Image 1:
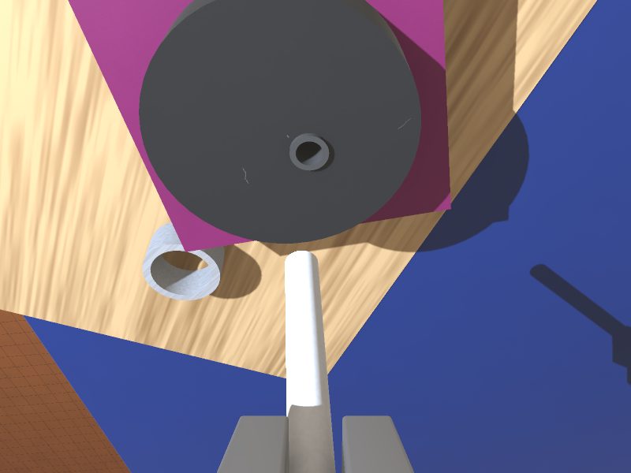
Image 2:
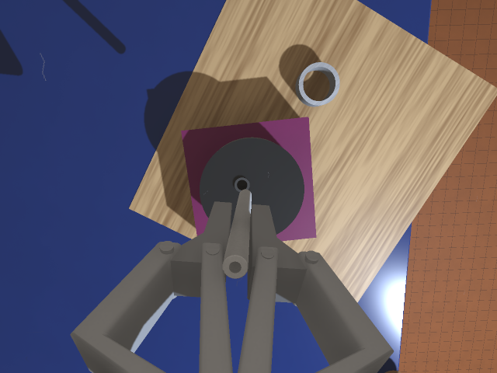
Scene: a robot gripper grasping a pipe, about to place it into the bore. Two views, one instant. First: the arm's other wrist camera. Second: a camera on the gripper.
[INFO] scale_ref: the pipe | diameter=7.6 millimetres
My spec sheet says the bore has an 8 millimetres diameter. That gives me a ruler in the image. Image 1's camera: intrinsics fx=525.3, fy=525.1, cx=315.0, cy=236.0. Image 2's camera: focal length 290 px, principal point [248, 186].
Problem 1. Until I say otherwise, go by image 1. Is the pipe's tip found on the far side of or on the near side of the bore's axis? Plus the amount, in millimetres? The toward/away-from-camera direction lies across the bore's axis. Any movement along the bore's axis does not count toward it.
3 mm to the far side
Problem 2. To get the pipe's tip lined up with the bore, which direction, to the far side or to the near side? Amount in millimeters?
3 mm to the near side
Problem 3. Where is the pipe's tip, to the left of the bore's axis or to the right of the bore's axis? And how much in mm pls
2 mm left
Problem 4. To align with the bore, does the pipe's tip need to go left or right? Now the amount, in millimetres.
2 mm right
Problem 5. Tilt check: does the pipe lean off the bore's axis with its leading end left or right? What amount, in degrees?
2° left
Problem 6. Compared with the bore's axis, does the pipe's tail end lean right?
yes
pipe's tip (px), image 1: [301, 263]
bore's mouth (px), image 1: [309, 153]
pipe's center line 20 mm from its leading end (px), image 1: [304, 330]
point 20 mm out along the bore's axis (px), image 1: [309, 192]
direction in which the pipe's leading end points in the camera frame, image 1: [-0.05, -0.63, 0.78]
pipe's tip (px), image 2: [245, 195]
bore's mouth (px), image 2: [242, 185]
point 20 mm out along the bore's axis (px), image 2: [241, 190]
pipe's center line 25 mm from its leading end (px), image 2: [243, 206]
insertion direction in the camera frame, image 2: [-0.01, -0.20, 0.98]
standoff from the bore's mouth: 44 mm
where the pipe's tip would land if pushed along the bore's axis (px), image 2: [245, 181]
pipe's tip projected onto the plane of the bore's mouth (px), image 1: [302, 161]
